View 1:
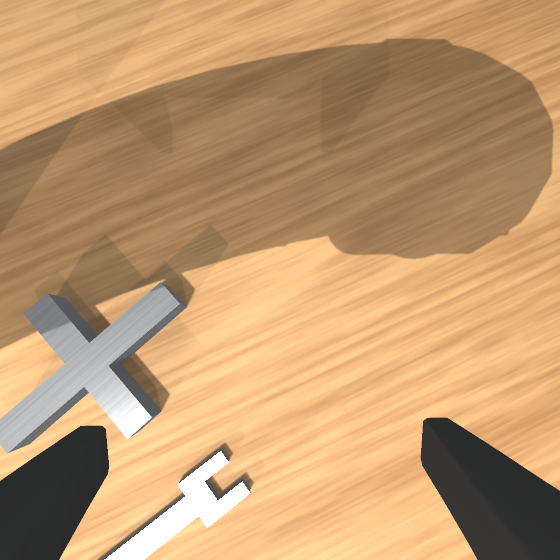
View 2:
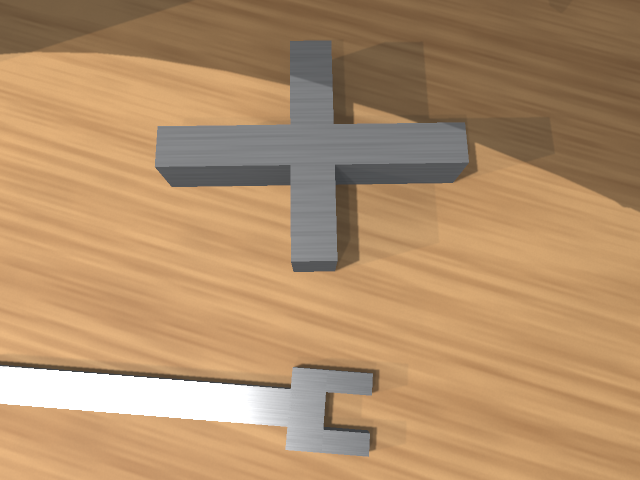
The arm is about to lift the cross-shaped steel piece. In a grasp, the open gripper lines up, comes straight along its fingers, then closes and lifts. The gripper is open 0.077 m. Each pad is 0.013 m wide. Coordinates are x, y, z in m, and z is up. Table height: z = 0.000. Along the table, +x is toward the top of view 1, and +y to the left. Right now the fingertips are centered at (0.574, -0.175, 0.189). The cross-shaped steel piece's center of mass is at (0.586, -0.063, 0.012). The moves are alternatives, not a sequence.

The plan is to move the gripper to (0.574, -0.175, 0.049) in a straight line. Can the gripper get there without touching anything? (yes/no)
yes

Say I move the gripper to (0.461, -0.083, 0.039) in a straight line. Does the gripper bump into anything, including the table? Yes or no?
No

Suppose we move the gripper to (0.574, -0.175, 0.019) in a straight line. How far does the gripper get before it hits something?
All the way
